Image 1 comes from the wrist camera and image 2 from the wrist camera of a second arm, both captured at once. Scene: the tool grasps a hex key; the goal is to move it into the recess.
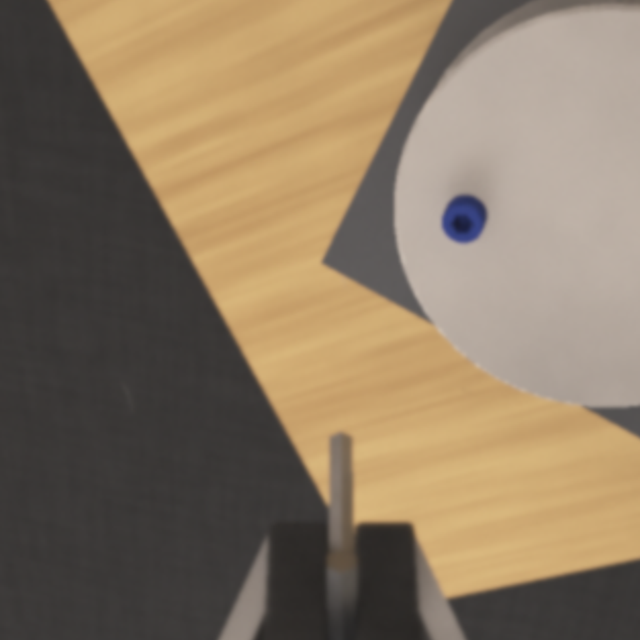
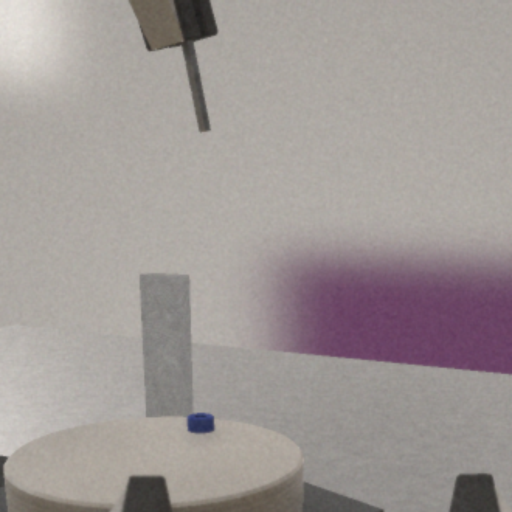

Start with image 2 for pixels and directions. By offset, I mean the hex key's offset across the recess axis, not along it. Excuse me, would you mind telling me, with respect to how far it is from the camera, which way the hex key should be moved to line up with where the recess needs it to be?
Nearer the camera
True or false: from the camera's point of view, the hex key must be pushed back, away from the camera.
False
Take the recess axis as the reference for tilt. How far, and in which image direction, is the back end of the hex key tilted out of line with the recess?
11° to the left
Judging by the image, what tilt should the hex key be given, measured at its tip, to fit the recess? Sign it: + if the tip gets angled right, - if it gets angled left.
-11°
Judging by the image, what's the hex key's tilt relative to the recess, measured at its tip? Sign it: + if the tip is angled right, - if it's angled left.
11°
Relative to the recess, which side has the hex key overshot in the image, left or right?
Right
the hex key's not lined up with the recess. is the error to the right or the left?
to the right
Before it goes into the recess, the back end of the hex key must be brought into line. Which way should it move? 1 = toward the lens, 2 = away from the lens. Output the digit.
2
